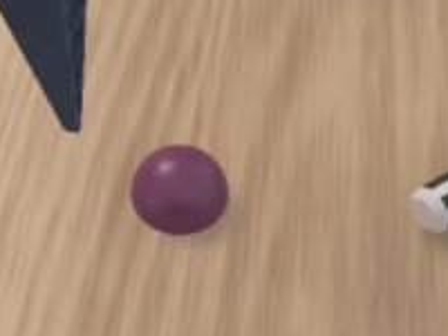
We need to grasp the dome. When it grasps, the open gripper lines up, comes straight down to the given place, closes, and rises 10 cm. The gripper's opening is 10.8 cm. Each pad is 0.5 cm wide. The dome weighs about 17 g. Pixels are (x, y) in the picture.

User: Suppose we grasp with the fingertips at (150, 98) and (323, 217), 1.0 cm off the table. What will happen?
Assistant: The fingers miss it, and close on air.
